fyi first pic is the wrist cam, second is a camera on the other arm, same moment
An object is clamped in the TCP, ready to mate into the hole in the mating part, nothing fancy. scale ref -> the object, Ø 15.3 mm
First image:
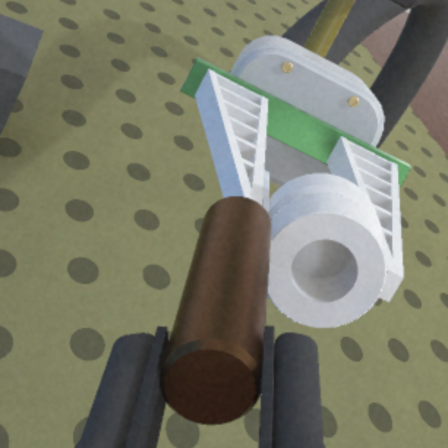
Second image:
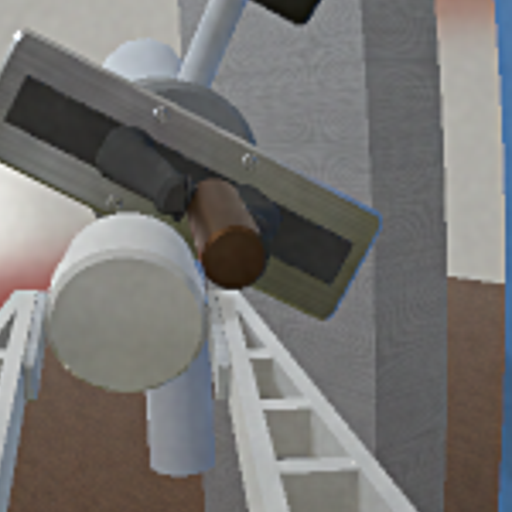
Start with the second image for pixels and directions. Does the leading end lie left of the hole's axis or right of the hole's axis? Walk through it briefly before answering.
Leading end at (235, 259), hole at (129, 274)
Gap along the axis ≈ 3.6 mm
Pushed straight in, it lands at (236, 266)
Its miss has a component of 108.4 px right
Scale that way ≈ 4.6 px/mm
Offset = 108.4 / 4.6 = 23.6 mm
So: Right
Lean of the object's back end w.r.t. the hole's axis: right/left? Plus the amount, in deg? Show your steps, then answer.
Leading end at (235, 259)
30 mm back along its center line: (220, 222)
If it were straight, that would be at (225, 211)
The difference has a component of 6.0 px left
At about 3.94 px/mm, that's 6.0 / 3.94 = 1.5 mm
Its back end leans asin(1.5 / 30) = 3° that way, so its leading end points right
So: Left, 3°
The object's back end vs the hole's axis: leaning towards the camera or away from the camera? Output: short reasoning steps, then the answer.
Leading end at (235, 259)
30 mm back along its center line: (220, 222)
If it were straight, that would be at (225, 211)
The difference has a component of 10.2 px away from the camera
At about 3.68 px/mm, that's 10.2 / 3.68 = 2.8 mm
Its back end leans asin(2.8 / 30) = 5° that way, so its leading end points towards the camera
So: Away
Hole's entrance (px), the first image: (324, 271)
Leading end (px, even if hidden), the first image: (237, 225)
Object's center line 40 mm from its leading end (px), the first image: (215, 354)
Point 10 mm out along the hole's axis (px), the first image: (327, 293)
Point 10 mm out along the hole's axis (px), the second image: (130, 256)
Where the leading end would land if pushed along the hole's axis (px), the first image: (238, 218)
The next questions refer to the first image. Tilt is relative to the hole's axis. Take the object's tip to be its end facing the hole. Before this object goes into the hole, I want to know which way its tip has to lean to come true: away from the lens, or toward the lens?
Away from the lens
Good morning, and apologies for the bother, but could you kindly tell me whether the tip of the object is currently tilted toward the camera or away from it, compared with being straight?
Toward
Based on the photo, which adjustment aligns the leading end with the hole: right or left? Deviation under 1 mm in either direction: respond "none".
Right
